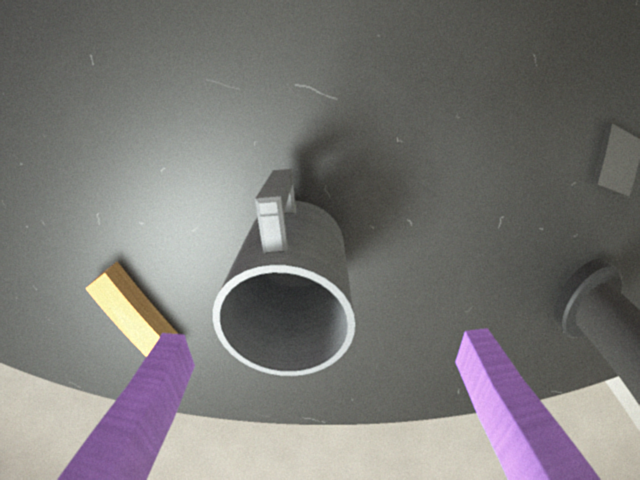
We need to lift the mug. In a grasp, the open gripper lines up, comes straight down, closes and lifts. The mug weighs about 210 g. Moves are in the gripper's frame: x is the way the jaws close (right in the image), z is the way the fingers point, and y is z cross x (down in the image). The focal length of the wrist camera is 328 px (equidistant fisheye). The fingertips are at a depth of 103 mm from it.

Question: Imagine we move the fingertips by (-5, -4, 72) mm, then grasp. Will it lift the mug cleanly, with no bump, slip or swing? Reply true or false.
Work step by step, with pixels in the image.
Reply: Open fingertips: (224, 249) and (404, 247)
Their height above the table: 71 mm
Way in: clear.
The fingers overlap it by 22 mm from their tips.
Width at the pads: 21 mm
Once gripped, the pads press on it head-on.
Weight: about 210 g
Center of mass: (289, 266), 26 mm horizontally from the middle of where it's gripped
The pads can hold that.
Answer: true

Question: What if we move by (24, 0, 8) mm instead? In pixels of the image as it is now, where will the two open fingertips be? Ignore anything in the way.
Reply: (260, 339) and (507, 326)

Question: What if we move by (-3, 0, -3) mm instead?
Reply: (179, 357) and (455, 354)
